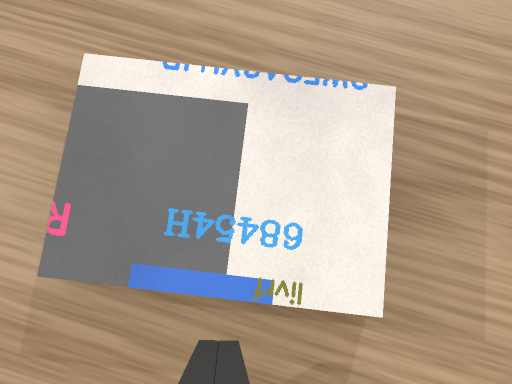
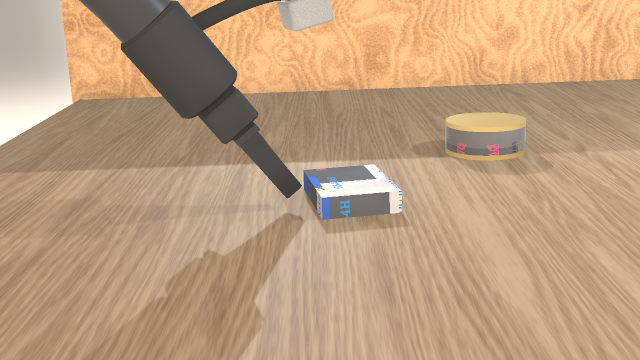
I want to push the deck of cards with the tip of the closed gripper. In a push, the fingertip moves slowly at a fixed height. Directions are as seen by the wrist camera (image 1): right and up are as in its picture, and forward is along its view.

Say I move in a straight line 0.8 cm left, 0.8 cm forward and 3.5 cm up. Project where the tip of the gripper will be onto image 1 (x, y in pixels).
(193, 233)

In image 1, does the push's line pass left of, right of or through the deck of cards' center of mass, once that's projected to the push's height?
Left of it

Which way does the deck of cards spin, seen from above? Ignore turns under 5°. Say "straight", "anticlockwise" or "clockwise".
clockwise

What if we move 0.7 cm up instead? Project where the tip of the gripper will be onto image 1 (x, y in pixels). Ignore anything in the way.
(219, 334)
